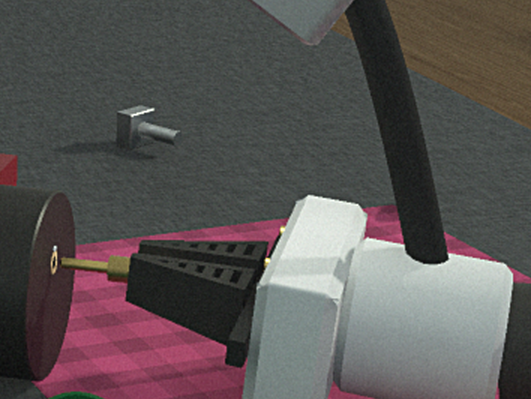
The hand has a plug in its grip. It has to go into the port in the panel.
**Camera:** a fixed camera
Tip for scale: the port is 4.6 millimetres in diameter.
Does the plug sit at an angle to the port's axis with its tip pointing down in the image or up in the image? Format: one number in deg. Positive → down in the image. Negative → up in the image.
0
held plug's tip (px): (61, 262)
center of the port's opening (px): (54, 262)
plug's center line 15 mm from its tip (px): (101, 267)
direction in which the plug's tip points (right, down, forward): [-0.96, -0.07, 0.28]
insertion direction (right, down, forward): [-0.96, -0.07, 0.28]
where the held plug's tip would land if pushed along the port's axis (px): (53, 262)
